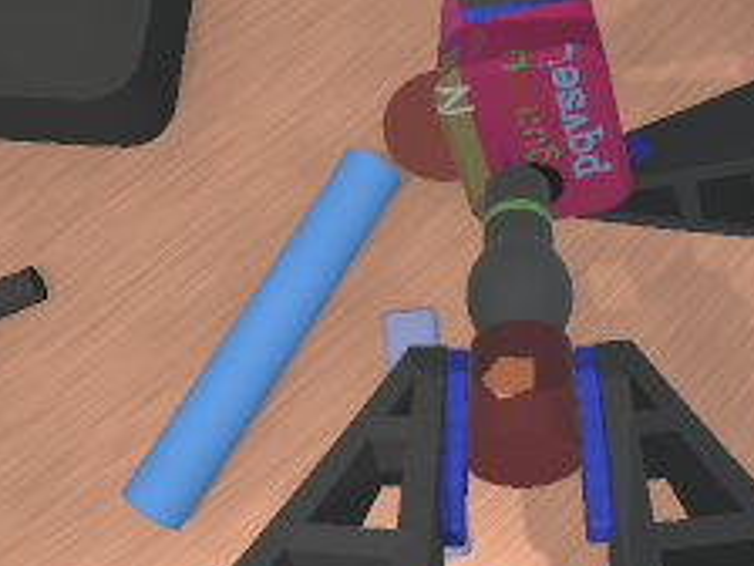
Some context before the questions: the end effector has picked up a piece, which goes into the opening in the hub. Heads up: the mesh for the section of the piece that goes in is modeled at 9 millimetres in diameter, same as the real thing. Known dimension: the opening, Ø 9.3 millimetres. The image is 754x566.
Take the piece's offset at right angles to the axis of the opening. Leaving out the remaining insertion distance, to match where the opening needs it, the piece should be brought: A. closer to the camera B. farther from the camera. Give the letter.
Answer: B

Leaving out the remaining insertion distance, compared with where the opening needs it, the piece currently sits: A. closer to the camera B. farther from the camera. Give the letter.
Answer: A

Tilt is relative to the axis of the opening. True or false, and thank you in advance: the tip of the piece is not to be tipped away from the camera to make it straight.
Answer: False

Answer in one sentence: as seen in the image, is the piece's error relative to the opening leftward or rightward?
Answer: Its error is leftward.

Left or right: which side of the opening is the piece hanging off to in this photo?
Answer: left

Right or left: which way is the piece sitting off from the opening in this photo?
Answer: left
